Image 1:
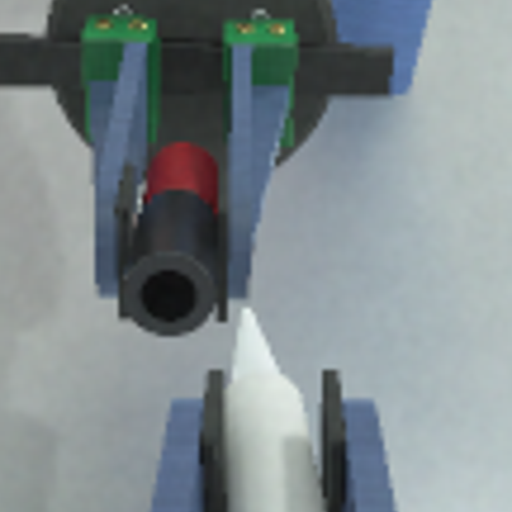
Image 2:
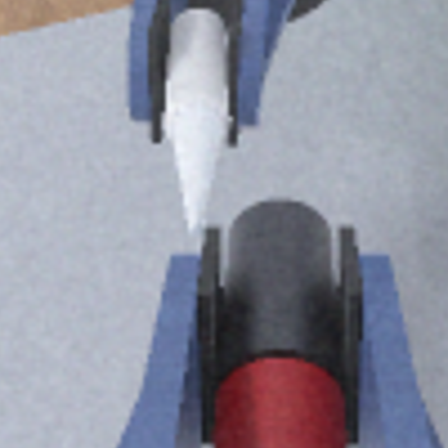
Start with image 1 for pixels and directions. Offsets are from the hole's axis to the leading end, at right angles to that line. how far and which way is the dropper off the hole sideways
13 mm right
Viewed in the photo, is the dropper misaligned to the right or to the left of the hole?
Right
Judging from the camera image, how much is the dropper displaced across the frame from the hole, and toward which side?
13 mm toward the right
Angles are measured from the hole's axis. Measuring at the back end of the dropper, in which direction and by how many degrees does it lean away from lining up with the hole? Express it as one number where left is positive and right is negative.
-3°
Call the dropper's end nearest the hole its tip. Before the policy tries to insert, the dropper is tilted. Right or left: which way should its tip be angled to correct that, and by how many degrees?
Right, 3 degrees
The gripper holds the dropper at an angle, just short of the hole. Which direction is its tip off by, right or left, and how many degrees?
Left, 3 degrees
